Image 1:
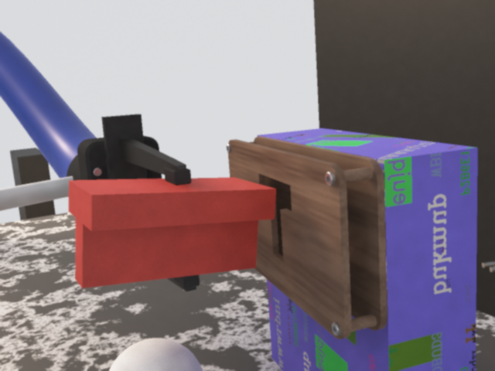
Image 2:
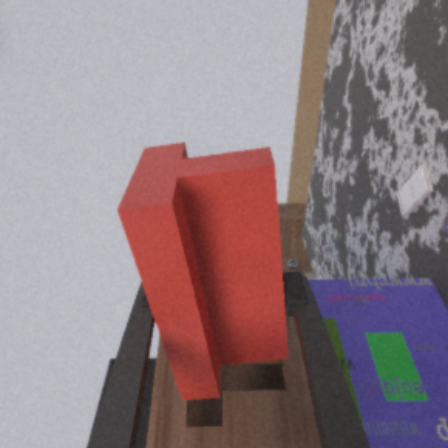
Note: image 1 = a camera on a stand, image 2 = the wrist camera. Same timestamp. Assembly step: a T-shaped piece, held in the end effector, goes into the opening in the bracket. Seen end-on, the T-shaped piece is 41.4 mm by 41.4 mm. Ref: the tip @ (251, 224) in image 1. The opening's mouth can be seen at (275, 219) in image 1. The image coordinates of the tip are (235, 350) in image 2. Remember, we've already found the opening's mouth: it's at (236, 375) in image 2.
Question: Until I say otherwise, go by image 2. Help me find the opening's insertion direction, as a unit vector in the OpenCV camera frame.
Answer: [0.02, 0.72, 0.70]
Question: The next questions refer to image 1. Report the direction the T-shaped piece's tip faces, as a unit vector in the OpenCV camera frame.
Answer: [0.87, -0.02, 0.50]
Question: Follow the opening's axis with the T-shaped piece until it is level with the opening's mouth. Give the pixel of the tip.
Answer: (278, 219)
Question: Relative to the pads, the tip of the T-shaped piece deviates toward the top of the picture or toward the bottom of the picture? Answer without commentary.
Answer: down
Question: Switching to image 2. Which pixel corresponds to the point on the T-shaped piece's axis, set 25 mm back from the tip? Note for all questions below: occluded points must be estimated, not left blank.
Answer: (227, 307)
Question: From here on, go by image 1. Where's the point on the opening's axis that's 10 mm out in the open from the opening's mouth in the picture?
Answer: (257, 221)
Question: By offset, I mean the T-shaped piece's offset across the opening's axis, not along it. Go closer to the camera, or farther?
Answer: Farther.
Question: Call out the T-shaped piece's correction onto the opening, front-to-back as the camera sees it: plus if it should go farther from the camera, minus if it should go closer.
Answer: +3.7 mm
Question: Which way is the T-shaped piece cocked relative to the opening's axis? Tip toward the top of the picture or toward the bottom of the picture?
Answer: down
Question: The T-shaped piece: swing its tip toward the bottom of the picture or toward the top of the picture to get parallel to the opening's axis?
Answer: up
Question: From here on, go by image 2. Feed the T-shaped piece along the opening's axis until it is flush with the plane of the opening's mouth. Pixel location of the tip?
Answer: (235, 366)
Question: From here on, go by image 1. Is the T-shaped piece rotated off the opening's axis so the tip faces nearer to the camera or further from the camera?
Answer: further
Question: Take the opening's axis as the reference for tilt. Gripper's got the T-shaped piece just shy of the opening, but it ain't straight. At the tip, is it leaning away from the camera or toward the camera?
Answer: Away
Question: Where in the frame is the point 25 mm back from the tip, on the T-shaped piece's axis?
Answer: (205, 227)
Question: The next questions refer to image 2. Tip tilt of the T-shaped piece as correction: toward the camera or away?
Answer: As correction, the tip should be tilted 10° away from the camera.
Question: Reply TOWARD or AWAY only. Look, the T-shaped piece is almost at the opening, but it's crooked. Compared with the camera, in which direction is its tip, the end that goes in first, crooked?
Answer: TOWARD
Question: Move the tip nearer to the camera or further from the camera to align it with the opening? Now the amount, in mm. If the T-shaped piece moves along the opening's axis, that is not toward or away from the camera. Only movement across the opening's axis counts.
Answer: 3.7 mm nearer
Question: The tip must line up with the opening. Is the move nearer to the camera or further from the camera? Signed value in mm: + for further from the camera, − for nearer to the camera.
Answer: -3.7
